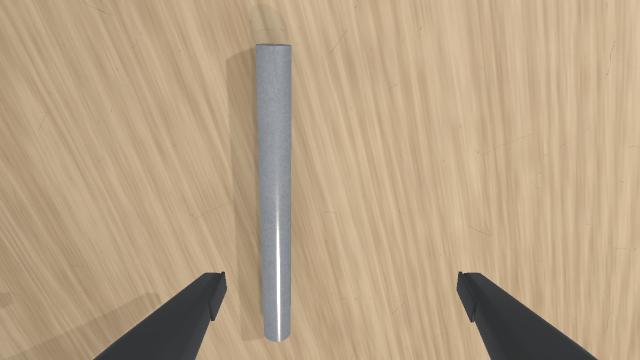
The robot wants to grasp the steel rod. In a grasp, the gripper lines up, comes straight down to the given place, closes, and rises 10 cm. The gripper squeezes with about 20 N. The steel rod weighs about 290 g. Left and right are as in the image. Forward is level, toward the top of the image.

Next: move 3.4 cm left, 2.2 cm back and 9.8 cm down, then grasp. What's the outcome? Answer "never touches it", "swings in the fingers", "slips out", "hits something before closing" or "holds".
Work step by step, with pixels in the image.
Open fingertips: (214, 205) and (339, 203)
Their height above the table: 0.5 cm
Way in: clear.
The fingers overlap it by 1.2 cm from their tips.
Width at the pads: 1.6 cm
Once gripped, the pads press on it head-on.
Weight: about 290 g
Center of mass: (275, 209), 0.1 cm horizontally from the middle of where it's gripped
The pads can hold that.
Answer: holds

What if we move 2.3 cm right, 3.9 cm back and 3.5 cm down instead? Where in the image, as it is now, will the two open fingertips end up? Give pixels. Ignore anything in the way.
(310, 306) and (478, 307)

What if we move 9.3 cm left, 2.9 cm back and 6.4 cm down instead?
(79, 246) and (219, 245)

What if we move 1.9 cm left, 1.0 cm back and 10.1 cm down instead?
(242, 183) and (368, 182)

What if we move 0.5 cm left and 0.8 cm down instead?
(217, 264) and (433, 264)

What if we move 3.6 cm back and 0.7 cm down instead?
(240, 352) and (438, 354)

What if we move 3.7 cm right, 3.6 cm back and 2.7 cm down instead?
(342, 315) and (520, 316)

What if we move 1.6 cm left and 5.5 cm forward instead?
(145, 101) and (420, 95)
